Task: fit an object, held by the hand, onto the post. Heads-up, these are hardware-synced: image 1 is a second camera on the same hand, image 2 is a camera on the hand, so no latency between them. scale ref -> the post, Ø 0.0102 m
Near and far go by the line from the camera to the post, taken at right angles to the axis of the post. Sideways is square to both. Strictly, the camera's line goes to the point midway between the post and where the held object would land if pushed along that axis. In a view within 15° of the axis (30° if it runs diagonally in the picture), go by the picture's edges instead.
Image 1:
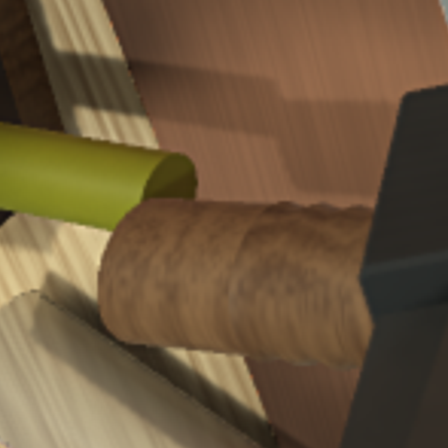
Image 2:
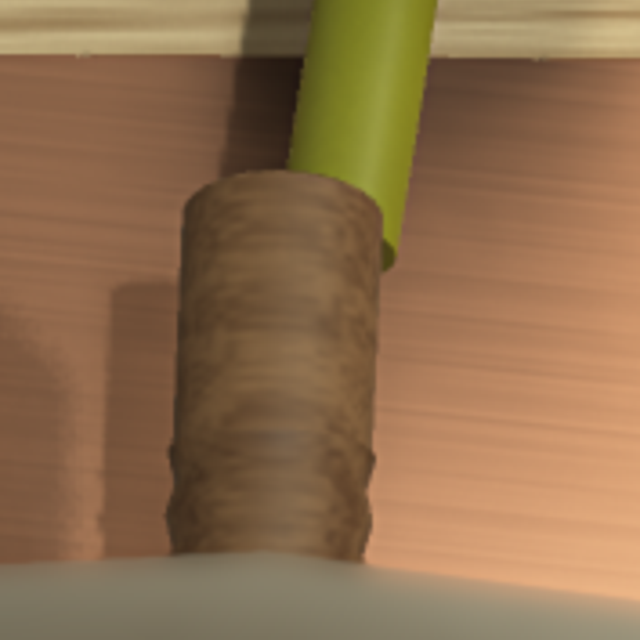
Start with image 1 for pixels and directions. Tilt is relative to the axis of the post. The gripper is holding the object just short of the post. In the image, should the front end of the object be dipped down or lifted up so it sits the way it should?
up

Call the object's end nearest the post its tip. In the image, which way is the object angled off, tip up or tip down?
Tip down

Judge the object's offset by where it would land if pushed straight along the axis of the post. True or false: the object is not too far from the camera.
True

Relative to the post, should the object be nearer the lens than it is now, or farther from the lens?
Farther

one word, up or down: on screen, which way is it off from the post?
down

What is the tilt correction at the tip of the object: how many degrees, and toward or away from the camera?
4° toward the camera

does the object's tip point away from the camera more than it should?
yes
